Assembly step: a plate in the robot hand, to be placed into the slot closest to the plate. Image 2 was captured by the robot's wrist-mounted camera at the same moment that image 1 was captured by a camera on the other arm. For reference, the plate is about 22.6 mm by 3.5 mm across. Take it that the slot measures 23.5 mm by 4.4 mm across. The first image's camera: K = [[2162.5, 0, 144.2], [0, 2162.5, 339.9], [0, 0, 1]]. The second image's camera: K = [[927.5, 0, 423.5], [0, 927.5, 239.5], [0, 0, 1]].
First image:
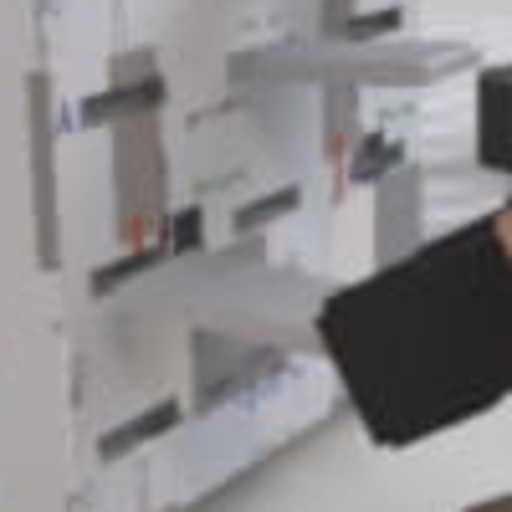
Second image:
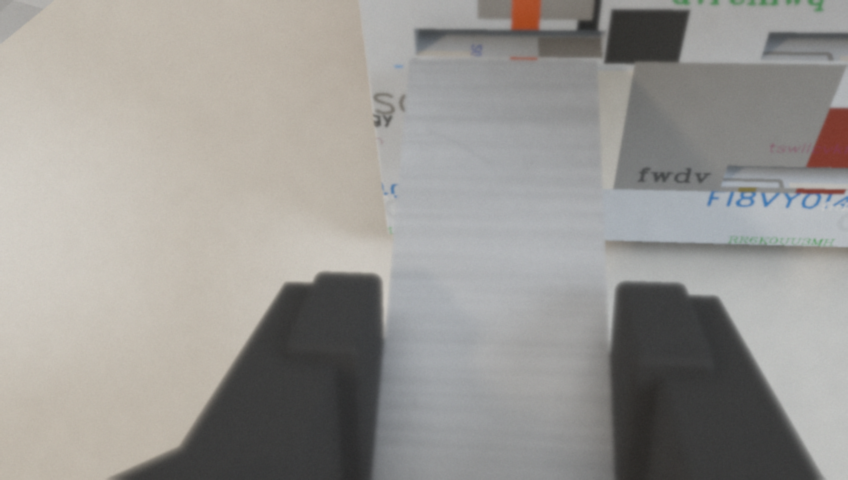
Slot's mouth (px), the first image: (132, 269)
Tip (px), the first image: (154, 276)
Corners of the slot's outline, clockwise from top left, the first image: (88, 272), (172, 236), (173, 266), (90, 304)
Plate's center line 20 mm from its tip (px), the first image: (283, 306)
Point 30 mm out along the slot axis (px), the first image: (327, 285)
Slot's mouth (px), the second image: (508, 43)
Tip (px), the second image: (502, 67)
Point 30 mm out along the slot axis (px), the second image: (503, 233)
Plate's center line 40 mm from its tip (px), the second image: (494, 375)
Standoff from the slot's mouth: 3.9 mm
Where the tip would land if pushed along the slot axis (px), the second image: (503, 46)
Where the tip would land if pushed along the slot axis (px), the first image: (130, 274)
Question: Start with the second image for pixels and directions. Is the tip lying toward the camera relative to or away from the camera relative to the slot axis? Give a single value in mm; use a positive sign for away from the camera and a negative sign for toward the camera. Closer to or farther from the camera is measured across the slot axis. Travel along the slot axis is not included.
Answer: 0.5
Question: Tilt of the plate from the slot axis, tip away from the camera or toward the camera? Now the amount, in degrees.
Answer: Toward, 8°
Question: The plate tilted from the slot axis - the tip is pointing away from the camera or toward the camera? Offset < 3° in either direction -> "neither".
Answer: Toward
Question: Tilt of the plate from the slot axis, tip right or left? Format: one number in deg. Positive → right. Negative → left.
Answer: 0
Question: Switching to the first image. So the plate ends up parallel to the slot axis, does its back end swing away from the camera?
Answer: No
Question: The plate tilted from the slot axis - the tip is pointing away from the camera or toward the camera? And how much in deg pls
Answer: Toward, 2°
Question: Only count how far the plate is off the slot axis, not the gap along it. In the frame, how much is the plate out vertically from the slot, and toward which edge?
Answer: 0.7 mm, toward the bottom edge
